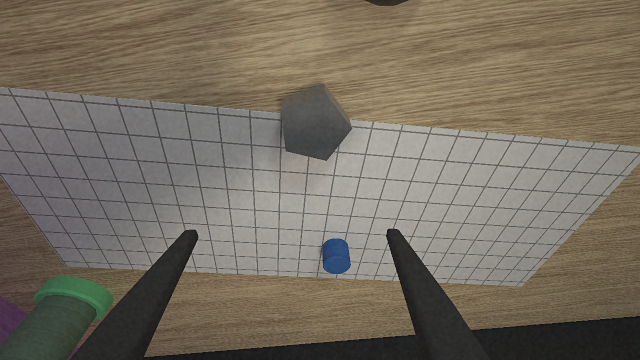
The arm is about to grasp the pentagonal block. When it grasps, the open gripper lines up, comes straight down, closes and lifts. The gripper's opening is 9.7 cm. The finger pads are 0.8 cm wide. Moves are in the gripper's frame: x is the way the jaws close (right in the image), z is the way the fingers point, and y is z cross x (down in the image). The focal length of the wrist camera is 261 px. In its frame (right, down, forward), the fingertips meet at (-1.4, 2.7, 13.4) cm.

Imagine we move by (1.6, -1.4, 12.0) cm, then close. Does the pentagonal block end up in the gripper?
Yes.
